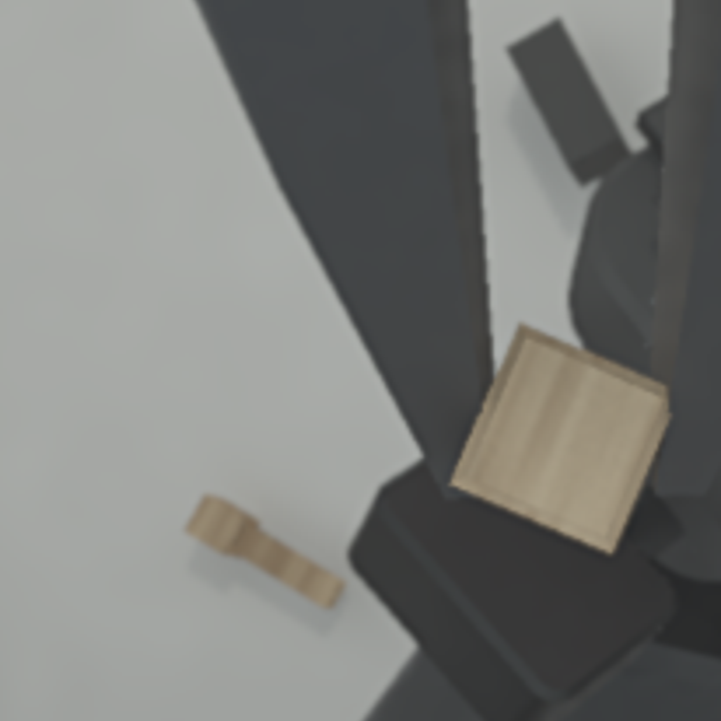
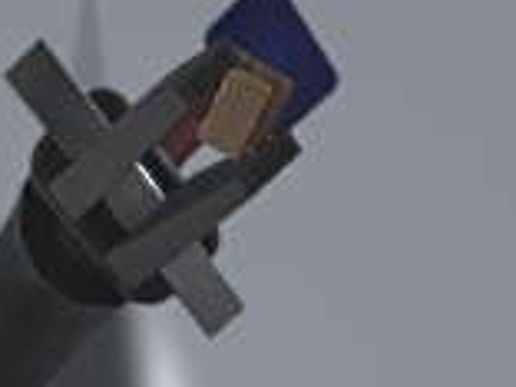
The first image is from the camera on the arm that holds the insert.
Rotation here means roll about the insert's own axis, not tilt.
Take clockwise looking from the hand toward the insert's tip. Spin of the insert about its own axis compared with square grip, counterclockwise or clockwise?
clockwise
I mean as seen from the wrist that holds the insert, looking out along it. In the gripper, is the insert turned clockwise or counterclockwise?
clockwise
